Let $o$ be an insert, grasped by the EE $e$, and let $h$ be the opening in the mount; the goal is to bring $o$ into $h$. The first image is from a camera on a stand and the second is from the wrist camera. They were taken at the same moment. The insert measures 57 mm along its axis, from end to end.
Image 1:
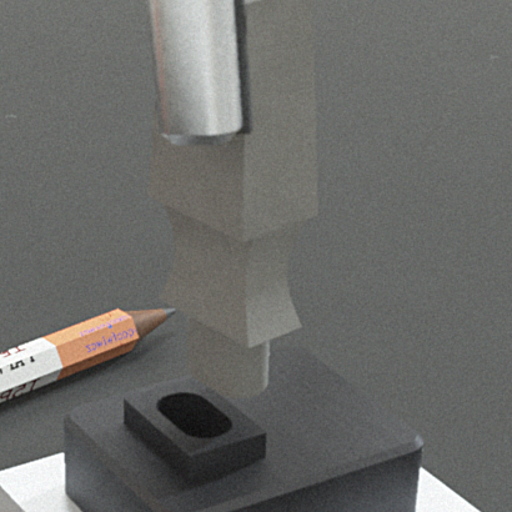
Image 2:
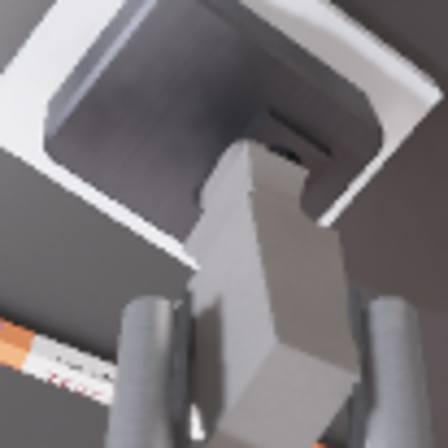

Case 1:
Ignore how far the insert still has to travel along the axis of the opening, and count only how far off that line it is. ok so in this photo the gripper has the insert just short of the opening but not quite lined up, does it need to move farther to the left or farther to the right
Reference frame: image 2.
farther to the right

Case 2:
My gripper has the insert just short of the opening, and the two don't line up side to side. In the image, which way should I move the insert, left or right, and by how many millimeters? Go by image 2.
Right, 3.7 mm

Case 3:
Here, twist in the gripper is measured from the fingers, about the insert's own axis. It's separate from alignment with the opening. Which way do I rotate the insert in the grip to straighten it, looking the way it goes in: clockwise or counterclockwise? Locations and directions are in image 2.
counterclockwise

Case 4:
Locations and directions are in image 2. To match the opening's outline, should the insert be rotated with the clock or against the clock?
with

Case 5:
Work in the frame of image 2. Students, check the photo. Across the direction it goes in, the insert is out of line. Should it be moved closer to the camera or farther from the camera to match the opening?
Farther

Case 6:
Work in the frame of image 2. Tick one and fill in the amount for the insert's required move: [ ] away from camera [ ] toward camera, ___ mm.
Away from camera, 4.1 mm
